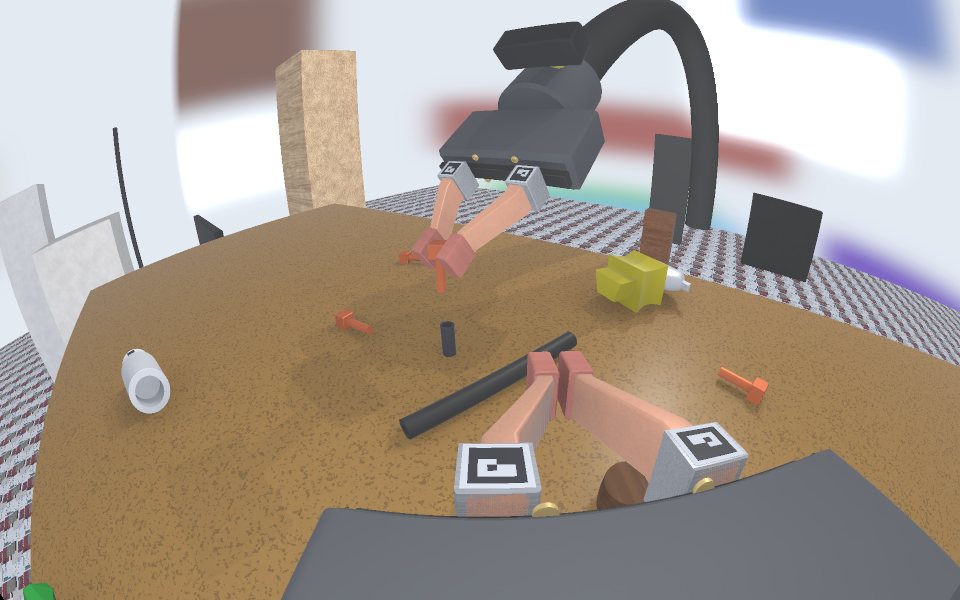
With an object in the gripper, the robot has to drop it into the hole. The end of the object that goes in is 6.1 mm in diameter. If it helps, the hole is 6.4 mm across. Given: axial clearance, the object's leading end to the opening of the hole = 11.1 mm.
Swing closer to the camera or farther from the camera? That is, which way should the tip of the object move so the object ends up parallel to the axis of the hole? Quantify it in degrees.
0°
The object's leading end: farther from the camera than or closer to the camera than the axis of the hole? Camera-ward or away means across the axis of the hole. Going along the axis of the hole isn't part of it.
Farther
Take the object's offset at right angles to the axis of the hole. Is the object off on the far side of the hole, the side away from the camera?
Yes
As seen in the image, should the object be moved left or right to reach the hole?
Right
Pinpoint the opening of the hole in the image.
(447, 324)
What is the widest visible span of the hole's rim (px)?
11
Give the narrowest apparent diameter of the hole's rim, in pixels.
5
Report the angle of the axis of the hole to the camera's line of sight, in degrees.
59
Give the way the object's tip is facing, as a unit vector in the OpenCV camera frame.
[0.01, 0.90, 0.44]
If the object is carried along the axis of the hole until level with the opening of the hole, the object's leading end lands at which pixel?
(442, 305)
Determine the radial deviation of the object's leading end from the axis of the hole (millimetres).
24.9
